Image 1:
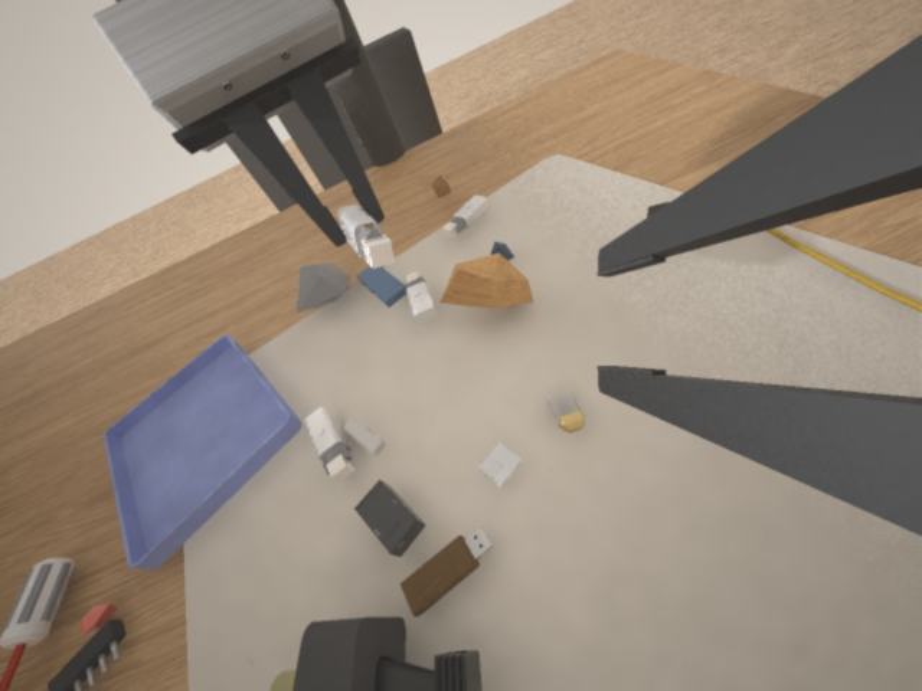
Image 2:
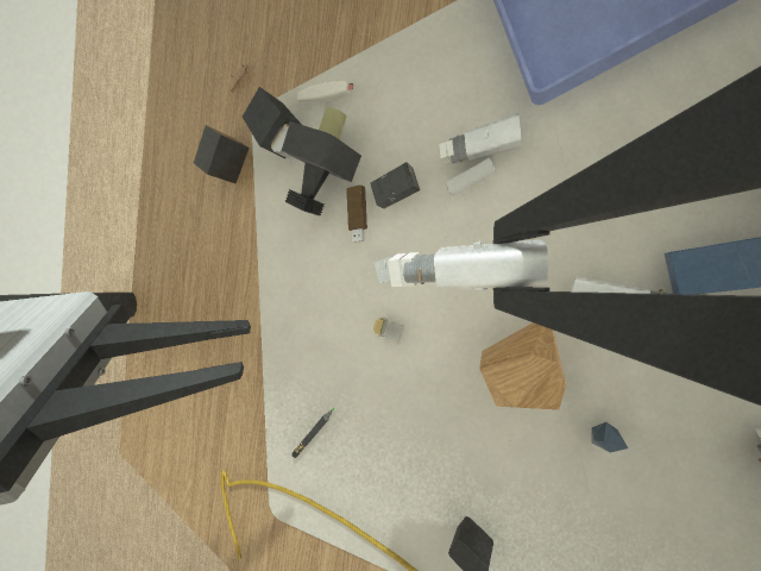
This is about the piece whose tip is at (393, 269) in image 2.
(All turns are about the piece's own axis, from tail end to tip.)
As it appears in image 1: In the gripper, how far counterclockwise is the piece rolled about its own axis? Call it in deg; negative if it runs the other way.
-18
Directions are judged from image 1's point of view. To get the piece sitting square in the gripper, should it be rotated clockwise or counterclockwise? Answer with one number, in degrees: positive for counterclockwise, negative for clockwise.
18
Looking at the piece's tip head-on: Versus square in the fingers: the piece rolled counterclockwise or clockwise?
clockwise
